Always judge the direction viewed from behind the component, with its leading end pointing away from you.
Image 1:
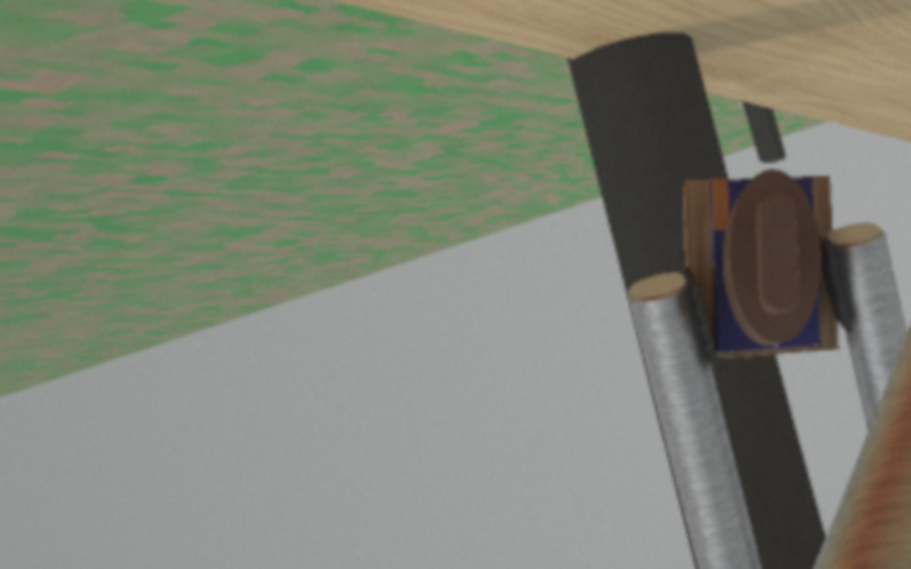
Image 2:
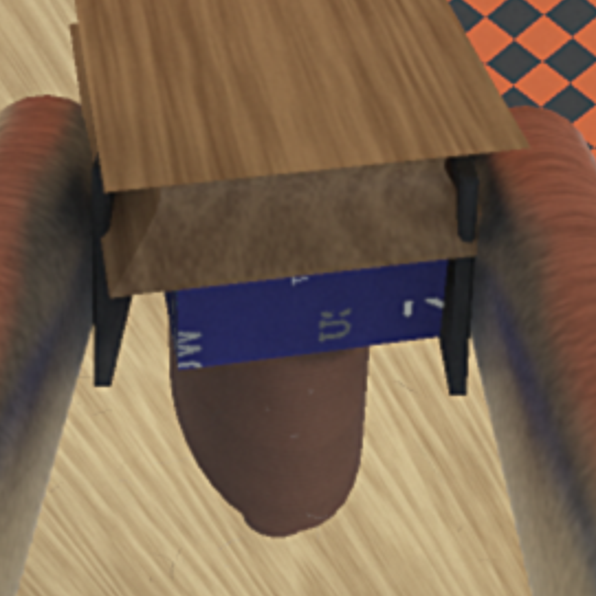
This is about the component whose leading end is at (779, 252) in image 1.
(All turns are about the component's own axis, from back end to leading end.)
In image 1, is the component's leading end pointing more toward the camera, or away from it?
toward

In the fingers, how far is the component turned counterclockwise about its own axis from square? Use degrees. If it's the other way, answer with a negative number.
12.2

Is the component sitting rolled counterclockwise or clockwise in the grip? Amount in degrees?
12.2° counterclockwise
